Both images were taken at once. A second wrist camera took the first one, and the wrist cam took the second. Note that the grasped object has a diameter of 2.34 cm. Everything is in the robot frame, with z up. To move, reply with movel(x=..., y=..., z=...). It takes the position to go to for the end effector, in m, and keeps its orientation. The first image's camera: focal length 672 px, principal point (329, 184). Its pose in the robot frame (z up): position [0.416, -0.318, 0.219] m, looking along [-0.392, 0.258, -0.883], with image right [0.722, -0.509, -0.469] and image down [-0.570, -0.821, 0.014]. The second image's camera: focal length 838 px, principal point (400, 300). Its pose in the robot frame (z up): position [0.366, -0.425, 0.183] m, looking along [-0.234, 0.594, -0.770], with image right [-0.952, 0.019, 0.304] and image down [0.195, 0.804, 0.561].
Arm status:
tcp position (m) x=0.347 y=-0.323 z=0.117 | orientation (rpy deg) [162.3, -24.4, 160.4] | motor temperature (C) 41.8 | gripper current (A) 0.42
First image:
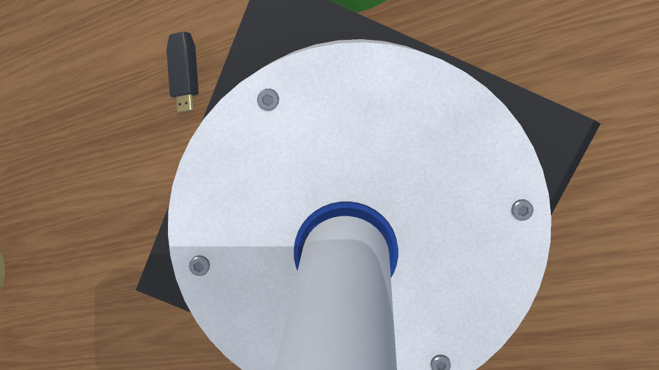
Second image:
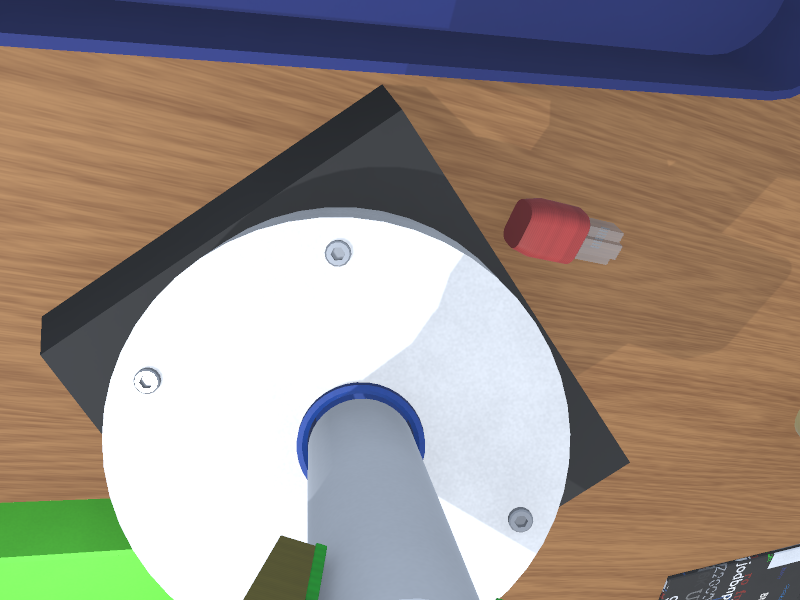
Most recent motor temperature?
41.8 C
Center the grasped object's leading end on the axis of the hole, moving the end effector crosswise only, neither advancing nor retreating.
movel(x=0.347, y=-0.323, z=0.117)
